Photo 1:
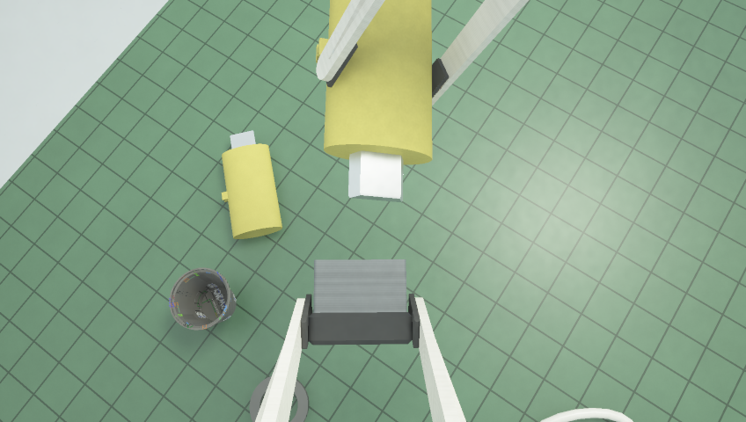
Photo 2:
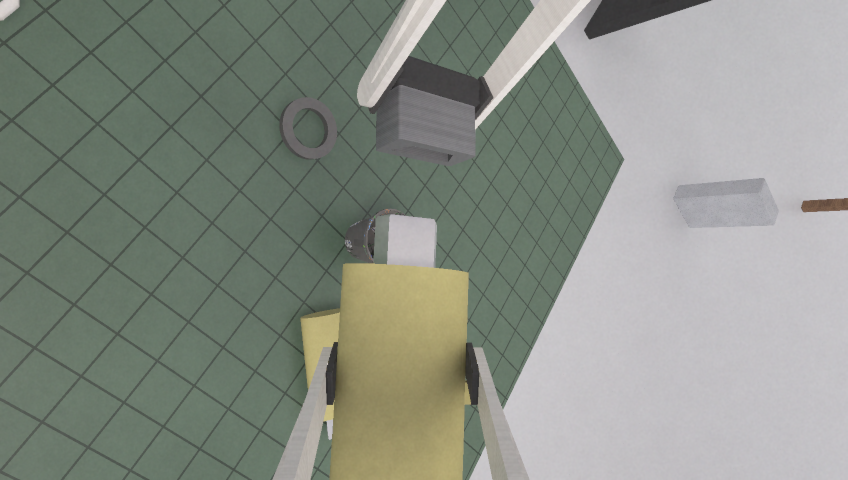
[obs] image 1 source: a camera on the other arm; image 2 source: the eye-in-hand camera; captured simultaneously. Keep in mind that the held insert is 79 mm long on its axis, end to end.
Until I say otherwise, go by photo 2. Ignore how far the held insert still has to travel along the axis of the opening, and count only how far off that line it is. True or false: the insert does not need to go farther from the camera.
False
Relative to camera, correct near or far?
Far
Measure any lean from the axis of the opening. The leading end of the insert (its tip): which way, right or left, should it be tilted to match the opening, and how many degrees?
Left, 2°
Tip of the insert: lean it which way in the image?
Left
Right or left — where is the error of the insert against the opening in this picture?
Left
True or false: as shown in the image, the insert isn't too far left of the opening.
False
